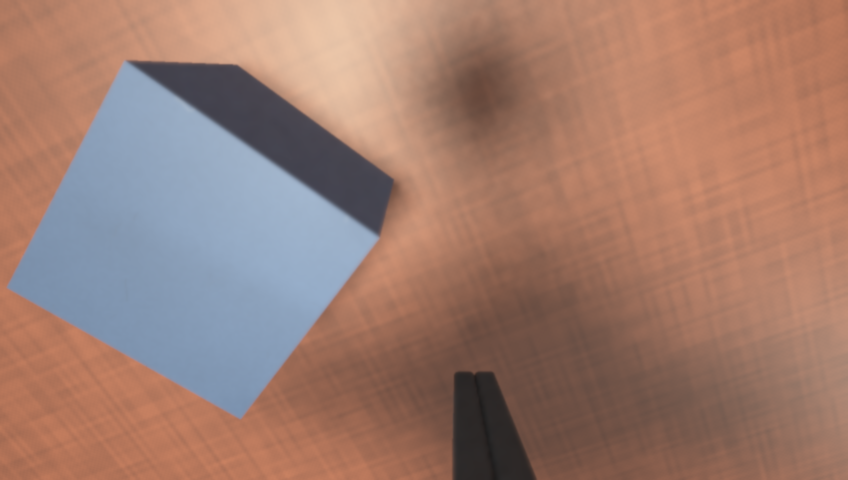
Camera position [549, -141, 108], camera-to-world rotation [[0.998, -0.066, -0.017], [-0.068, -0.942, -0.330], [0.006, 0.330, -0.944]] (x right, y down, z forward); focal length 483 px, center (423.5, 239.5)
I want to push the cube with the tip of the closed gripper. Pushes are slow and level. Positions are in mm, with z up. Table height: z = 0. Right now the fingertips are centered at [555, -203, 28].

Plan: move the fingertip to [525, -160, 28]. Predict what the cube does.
It slides, and turns counterclockwise by about 35° (seen from above).

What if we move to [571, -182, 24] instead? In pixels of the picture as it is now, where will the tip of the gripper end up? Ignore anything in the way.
[548, 289]

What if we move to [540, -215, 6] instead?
[404, 385]

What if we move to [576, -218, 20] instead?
[563, 426]

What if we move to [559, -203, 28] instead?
[494, 397]

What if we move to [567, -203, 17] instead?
[521, 365]
